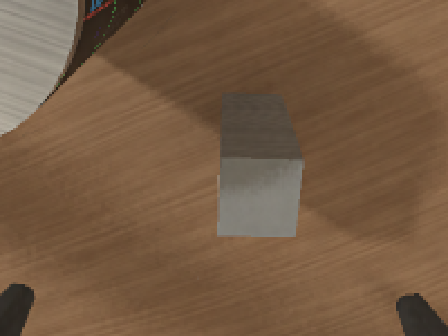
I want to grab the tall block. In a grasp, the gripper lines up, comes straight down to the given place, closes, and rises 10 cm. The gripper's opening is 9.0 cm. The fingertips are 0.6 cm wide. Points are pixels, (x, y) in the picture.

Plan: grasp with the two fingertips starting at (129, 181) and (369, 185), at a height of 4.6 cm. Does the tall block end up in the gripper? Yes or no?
Yes
